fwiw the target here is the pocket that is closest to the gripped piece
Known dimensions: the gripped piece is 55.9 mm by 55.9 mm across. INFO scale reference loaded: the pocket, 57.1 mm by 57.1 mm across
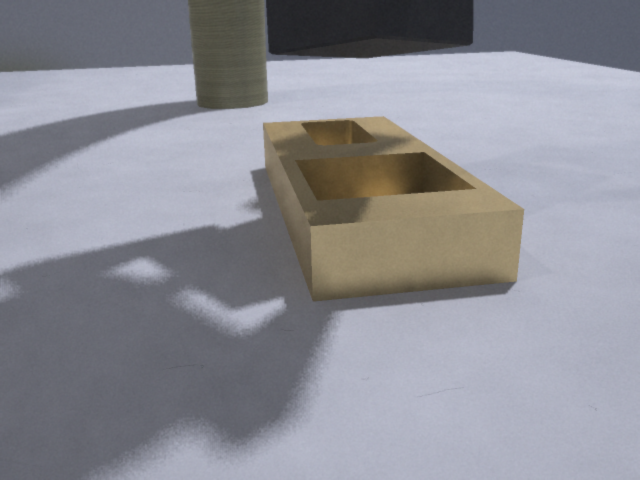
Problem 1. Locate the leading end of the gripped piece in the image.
[370, 50]

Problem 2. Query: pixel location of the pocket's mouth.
[377, 173]

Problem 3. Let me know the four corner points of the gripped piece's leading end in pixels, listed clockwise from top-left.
[272, 54], [376, 38], [469, 45], [365, 58]

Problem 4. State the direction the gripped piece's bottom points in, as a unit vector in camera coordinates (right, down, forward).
[0.04, 0.98, 0.20]

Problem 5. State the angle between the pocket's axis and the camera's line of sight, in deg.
75°

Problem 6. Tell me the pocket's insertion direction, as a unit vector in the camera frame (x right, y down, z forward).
[0.02, 0.93, 0.37]

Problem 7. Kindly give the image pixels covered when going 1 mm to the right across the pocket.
2.6

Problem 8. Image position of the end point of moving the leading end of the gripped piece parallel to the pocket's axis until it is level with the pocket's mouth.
[369, 162]

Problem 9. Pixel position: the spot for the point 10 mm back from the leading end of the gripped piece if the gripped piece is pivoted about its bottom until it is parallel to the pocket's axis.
[370, 22]

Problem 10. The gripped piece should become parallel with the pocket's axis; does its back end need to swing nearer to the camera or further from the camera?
nearer

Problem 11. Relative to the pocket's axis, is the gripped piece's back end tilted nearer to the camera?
no

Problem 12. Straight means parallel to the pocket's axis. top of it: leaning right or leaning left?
left

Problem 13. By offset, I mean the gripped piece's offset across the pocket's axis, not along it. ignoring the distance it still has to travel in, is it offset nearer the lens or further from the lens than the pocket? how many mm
further from the lens, 16.7 mm

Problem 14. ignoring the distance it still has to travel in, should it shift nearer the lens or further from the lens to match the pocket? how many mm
nearer the lens, 16.7 mm

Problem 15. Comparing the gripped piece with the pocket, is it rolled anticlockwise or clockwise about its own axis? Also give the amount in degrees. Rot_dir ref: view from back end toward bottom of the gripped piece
anticlockwise, 34°
